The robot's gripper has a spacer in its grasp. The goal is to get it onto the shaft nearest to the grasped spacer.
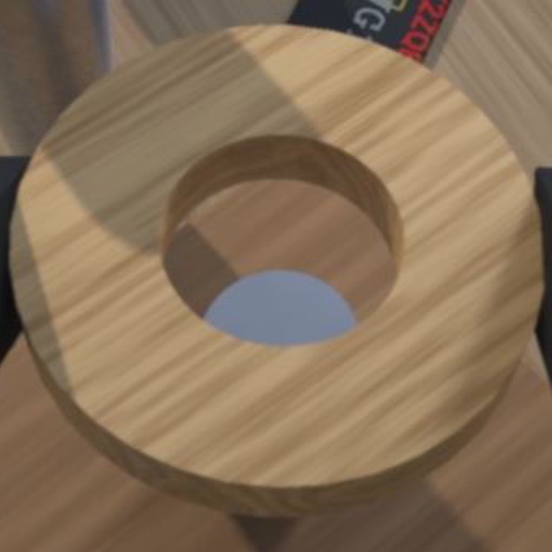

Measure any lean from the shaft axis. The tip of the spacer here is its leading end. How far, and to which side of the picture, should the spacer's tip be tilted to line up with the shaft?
3.2° to the right
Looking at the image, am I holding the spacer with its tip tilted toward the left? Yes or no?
Yes
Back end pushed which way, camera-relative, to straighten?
Toward the camera.
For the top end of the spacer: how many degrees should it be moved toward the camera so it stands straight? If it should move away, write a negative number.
+3.2°
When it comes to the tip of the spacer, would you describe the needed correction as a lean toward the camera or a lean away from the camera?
Away
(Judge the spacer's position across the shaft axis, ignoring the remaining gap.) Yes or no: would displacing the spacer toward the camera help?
No
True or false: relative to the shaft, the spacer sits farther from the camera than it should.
False
